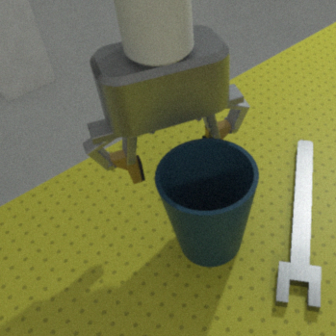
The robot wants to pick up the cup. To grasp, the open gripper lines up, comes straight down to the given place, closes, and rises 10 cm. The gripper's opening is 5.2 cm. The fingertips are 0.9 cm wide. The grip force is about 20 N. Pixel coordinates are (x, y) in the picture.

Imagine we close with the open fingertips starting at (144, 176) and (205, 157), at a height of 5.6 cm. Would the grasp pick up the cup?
No
